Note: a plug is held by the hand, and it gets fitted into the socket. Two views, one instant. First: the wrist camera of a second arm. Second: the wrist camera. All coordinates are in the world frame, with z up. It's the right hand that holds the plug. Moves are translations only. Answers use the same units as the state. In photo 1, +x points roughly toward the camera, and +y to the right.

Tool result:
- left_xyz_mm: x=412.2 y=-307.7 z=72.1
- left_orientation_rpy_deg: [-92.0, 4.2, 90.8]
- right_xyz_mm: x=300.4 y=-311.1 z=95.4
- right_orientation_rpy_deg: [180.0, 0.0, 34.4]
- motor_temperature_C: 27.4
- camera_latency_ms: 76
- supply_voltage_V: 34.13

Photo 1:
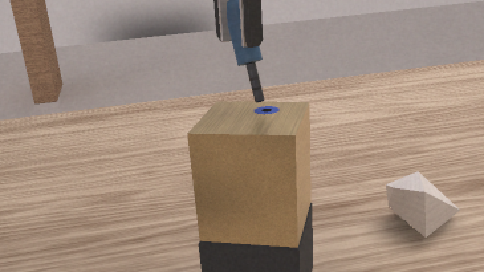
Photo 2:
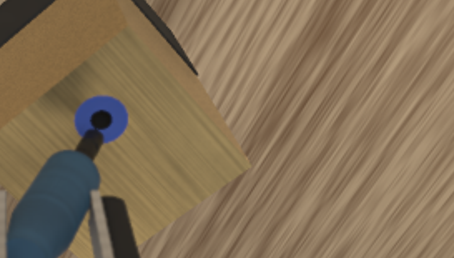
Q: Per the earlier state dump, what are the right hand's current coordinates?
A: x=300.4 y=-311.1 z=95.4
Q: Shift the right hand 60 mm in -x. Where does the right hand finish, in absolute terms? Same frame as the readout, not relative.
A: x=240.4 y=-311.1 z=95.4
